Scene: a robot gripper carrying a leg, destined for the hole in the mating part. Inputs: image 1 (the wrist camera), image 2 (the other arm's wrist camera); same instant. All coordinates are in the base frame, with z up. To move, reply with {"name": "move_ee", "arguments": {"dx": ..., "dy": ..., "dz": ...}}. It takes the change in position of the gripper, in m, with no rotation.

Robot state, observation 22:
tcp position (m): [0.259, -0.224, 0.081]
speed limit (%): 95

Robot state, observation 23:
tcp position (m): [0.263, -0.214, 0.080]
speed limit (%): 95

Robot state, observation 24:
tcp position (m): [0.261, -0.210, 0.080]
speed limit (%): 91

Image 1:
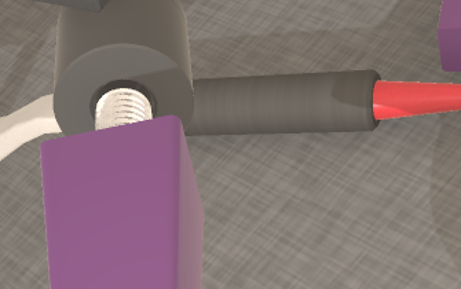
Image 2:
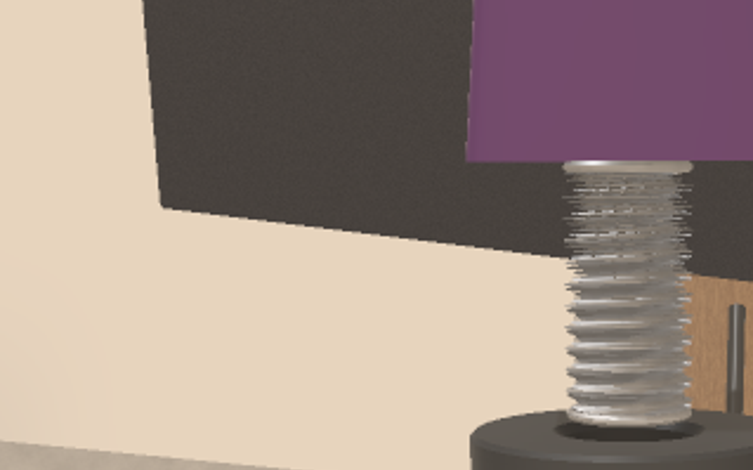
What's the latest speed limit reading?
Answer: 91%
